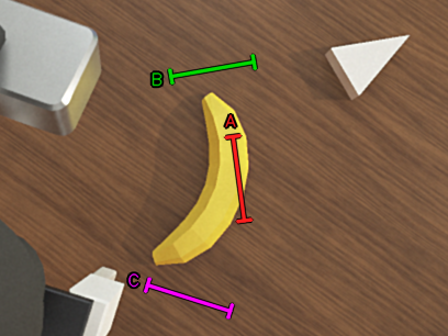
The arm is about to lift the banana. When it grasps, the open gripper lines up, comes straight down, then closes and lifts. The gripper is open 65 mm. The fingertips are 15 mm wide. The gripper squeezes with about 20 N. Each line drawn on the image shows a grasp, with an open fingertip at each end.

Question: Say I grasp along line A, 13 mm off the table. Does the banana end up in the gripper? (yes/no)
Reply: no
